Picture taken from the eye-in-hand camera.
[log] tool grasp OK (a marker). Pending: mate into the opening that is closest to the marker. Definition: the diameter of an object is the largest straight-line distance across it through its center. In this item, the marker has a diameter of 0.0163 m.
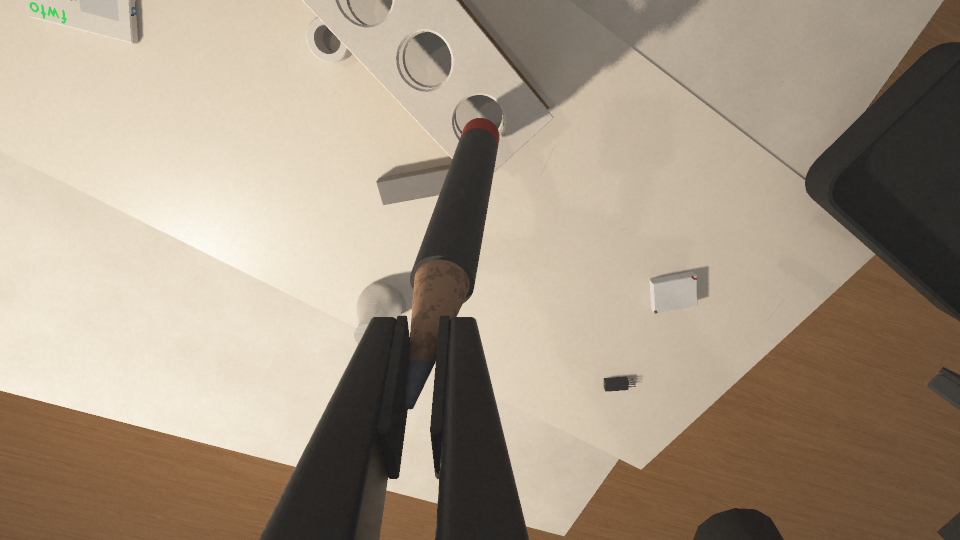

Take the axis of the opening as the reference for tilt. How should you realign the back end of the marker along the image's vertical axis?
Tilt it up
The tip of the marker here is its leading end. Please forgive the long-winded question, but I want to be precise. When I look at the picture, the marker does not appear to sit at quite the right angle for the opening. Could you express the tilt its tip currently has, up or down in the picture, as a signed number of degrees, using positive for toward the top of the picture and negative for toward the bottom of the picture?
+9°
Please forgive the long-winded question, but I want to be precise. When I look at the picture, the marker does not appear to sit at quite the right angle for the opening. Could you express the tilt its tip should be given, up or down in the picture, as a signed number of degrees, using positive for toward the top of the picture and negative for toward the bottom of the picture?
-9°
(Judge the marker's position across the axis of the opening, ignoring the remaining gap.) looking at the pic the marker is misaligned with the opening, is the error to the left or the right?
to the right
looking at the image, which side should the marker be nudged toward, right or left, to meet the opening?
left
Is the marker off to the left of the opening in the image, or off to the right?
It's off to the right.
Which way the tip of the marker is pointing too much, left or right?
It points too much to the right.
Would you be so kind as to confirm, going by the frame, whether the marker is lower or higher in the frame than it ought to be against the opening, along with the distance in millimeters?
Lower, 5 mm
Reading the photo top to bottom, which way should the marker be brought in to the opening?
Toward the top
